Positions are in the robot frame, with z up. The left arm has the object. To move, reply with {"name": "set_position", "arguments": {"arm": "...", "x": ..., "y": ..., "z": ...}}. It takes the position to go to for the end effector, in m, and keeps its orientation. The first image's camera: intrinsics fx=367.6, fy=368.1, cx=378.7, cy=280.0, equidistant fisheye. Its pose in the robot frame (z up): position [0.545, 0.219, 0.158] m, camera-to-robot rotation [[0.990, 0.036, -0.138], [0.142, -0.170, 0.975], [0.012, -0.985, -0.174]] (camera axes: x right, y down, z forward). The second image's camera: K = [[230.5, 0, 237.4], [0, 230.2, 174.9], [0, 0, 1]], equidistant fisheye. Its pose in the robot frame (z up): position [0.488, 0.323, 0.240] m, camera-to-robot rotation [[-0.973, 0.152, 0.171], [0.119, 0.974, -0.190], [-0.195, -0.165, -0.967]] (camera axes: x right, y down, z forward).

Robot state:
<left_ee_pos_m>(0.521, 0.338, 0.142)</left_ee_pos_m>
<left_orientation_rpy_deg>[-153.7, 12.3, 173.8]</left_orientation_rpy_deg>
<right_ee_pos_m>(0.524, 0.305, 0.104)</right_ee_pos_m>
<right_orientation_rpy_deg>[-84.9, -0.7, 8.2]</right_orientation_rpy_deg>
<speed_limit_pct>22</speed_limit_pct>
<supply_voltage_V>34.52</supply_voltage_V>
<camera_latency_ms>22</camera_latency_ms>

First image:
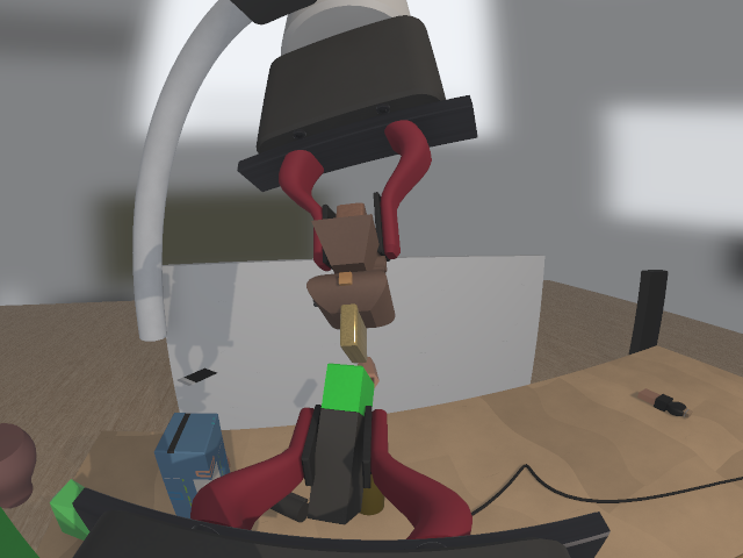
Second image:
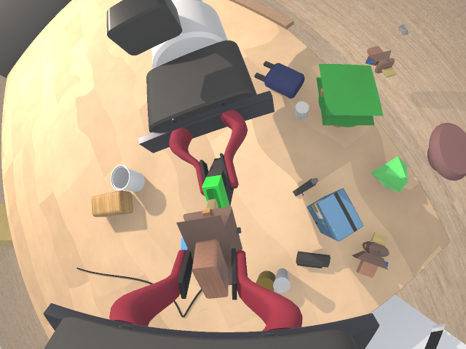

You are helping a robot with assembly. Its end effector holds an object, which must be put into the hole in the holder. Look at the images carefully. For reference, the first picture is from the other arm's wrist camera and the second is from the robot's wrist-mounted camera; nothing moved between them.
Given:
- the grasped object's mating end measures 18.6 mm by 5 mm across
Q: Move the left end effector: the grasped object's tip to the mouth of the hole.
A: {"name": "set_position", "arguments": {"arm": "left", "x": 0.522, "y": 0.333, "z": 0.138}}
